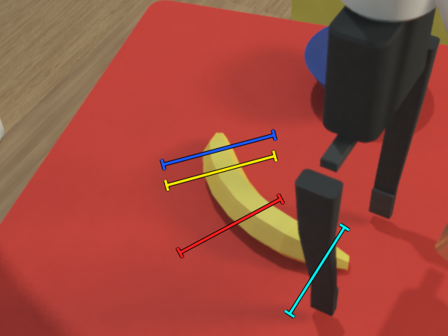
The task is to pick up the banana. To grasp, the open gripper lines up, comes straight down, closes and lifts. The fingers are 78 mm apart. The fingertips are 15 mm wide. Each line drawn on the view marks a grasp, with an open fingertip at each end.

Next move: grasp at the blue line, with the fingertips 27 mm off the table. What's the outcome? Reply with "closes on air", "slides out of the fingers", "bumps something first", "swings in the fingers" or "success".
closes on air
